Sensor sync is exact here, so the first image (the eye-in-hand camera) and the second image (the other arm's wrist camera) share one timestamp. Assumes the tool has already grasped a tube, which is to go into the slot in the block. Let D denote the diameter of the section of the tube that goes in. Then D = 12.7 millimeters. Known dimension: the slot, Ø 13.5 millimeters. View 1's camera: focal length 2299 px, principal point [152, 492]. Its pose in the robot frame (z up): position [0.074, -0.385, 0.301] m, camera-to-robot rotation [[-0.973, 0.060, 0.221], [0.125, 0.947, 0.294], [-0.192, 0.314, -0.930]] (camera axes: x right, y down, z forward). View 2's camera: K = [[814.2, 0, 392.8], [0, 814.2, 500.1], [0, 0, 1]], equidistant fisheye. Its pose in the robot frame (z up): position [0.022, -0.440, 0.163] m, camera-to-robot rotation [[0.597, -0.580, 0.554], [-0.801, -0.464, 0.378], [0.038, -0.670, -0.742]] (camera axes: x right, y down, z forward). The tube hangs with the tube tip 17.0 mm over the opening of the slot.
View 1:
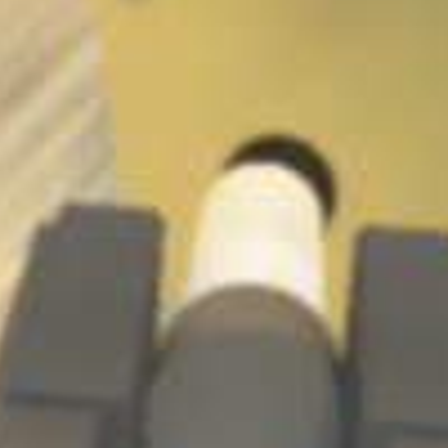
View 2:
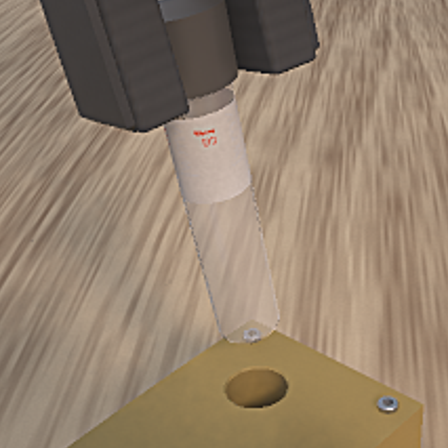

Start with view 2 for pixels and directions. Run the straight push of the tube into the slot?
No. Tilt the tube's tail end 7 deg right and 3 deg away from the camera, pivoting on its tip. Move the tube 0.001 m away from the camera. Then guide it straight in.
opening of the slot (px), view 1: [276, 195]
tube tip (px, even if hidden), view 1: [260, 222]
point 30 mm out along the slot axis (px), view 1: [233, 253]
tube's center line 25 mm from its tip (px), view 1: [255, 282]
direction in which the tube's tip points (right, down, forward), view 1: [0.06, -0.34, 0.94]
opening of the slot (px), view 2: [256, 386]
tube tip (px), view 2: [249, 325]
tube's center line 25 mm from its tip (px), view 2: [225, 223]
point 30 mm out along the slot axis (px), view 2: [246, 269]
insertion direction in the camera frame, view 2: [-0.04, 0.67, 0.74]
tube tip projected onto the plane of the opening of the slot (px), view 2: [255, 388]
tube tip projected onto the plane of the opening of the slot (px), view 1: [282, 191]
